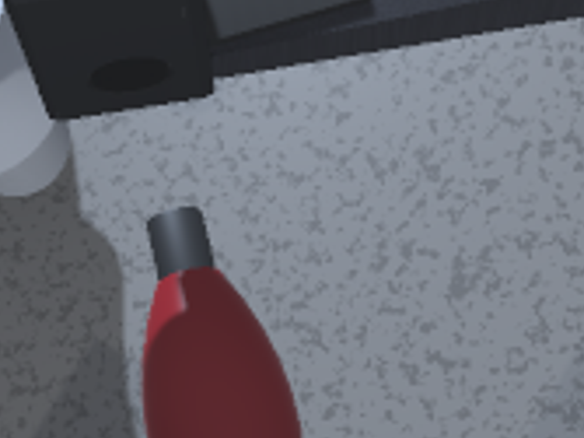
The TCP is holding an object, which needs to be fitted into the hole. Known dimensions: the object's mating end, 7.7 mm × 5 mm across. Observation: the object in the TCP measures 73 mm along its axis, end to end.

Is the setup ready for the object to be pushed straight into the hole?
No. Tilt the object's back end 6.3 degrees to the left, pivoting on its tip. Twist it 4.0 degrees anticlockwise, as seen from its back end. Move the object 3.4 mm to the left and 30.9 mm nearer to the camera. Then slide it straight in.
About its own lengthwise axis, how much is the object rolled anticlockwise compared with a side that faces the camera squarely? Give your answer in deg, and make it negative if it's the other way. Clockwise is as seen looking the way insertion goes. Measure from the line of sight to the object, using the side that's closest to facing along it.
-3.6
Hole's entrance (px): (130, 77)
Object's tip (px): (173, 217)
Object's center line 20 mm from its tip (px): (206, 356)
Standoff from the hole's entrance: 0.9 mm
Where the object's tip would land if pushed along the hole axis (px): (173, 210)
